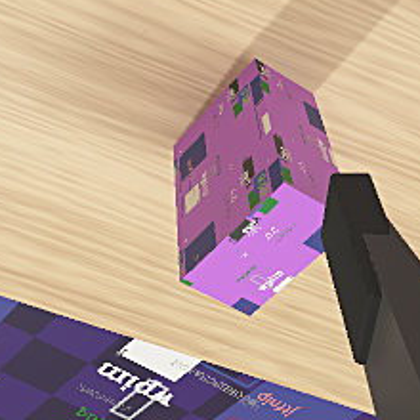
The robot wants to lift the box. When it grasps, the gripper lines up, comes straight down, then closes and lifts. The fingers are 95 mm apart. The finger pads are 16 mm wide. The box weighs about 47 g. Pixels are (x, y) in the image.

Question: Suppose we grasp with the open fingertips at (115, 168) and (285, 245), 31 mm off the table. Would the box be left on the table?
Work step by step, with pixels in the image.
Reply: Way in: clear.
The fingers overlap it by 48 mm from their tips.
Width at the pads: 36 mm
Once gripped, the pads press on it head-on.
Weight: about 47 g
Center of mass: (252, 179), 31 mm horizontally from the middle of where it's gripped
The pads can hold that.
Answer: No.
